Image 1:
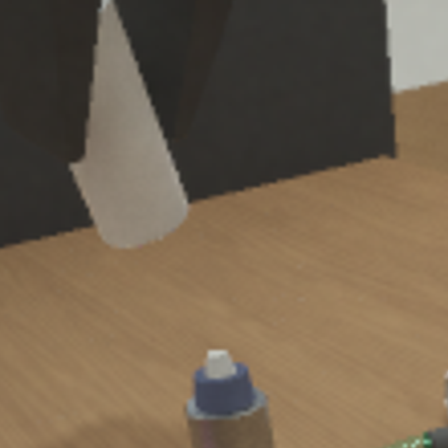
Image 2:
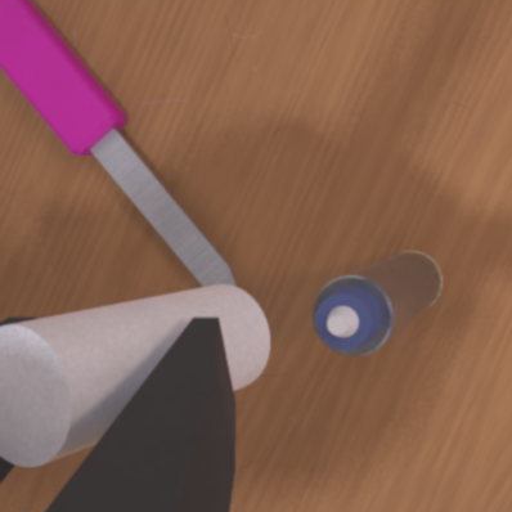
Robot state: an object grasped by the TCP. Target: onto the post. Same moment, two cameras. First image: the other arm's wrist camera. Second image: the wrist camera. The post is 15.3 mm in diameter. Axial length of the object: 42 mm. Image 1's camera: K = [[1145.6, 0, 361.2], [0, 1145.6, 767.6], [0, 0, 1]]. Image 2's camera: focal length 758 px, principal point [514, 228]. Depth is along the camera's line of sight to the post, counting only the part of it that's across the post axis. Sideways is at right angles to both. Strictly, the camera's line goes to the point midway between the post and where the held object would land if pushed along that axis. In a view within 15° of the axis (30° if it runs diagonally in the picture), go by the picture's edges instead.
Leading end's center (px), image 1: [145, 222]
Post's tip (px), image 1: [216, 352]
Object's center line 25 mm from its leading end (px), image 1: [97, 105]
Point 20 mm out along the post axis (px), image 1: [201, 266]
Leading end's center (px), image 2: [227, 336]
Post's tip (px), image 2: [336, 325]
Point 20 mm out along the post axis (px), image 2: [306, 342]
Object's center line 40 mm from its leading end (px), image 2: [32, 392]
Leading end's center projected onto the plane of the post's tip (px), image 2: [290, 309]
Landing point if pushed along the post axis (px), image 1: [175, 367]
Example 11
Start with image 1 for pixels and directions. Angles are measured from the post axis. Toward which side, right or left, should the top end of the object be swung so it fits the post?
right
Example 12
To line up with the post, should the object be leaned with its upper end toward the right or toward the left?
Its upper end should be leaned toward the right.
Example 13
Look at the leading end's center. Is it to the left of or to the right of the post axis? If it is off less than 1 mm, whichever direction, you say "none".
Left
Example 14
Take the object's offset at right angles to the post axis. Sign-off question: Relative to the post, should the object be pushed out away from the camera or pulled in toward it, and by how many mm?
Out away from the camera, 5.4 mm
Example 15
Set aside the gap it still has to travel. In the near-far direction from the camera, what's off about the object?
It's too near the camera.
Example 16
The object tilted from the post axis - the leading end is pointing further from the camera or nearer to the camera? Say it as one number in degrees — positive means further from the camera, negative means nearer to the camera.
+12
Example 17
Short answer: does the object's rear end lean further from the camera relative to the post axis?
No
